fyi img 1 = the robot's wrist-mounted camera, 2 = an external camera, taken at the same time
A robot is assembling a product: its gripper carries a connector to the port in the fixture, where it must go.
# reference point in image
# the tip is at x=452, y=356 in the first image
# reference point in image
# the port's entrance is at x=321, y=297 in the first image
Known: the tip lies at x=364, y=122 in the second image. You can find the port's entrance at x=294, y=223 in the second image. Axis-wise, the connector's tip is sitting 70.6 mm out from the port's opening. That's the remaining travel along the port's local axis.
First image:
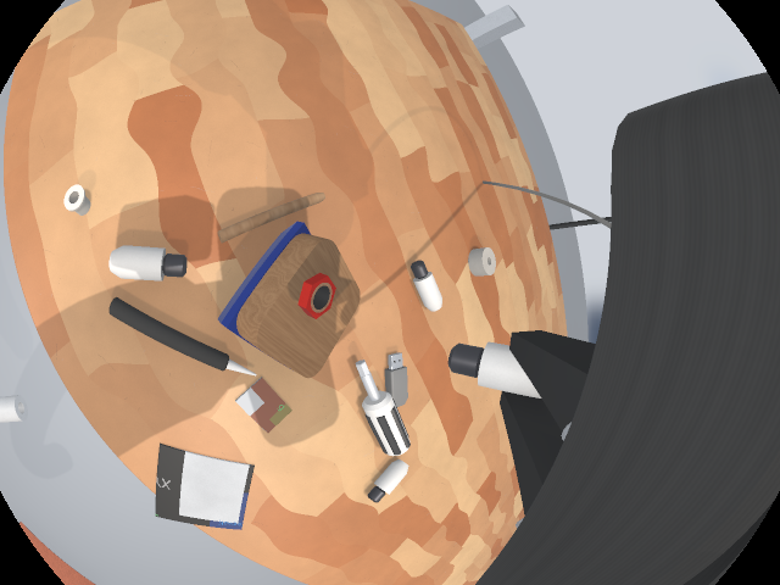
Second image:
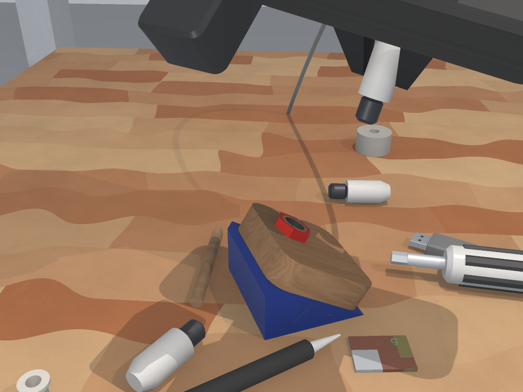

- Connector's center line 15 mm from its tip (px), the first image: x=486, y=364
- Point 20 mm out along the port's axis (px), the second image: x=312, y=195
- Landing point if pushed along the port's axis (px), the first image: x=319, y=303
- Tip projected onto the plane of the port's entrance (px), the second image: x=298, y=226
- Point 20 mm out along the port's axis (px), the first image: x=353, y=310
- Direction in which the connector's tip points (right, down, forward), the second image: [-0.28, 0.91, 0.31]
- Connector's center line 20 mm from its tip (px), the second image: x=377, y=86
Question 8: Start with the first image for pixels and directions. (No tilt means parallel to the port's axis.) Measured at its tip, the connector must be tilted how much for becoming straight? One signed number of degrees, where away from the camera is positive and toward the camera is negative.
-11°
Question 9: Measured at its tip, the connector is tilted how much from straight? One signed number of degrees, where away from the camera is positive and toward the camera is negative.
+11°
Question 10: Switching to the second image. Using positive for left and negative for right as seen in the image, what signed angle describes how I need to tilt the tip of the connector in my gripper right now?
13°
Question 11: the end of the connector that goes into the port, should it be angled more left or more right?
left
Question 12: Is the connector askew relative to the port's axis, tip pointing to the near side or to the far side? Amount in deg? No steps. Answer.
Far side, 4 deg
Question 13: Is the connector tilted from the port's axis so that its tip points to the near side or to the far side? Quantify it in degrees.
Far side, 4 deg
